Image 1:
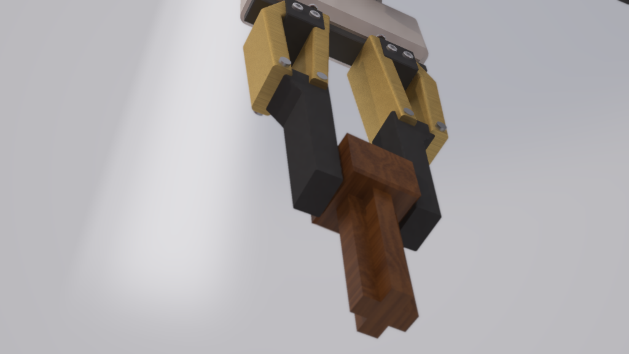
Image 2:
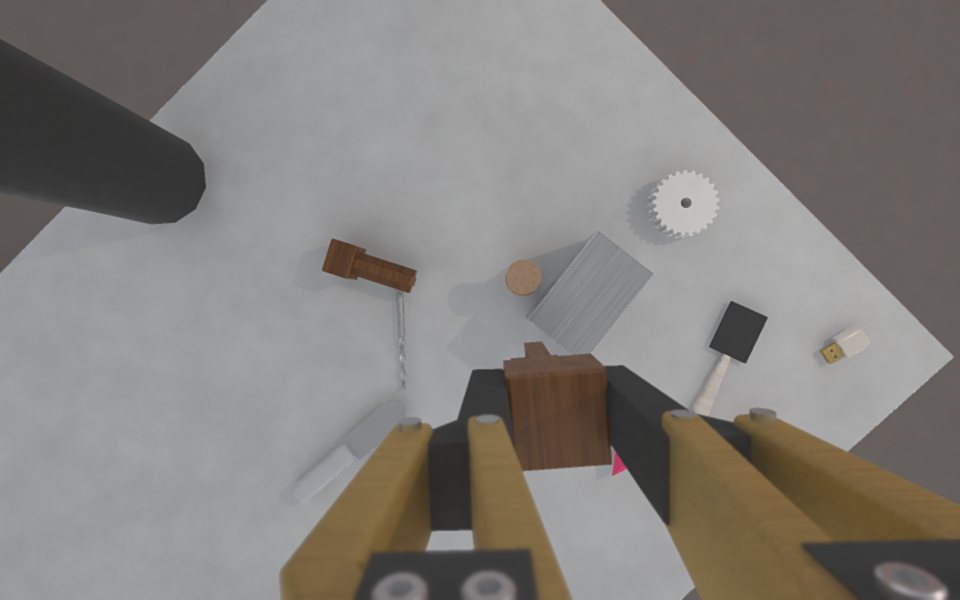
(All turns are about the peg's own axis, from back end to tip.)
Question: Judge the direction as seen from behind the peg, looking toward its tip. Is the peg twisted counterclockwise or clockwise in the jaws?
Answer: counterclockwise

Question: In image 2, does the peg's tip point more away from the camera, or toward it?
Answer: away

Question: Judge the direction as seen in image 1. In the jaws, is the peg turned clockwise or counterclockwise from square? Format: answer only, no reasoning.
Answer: clockwise
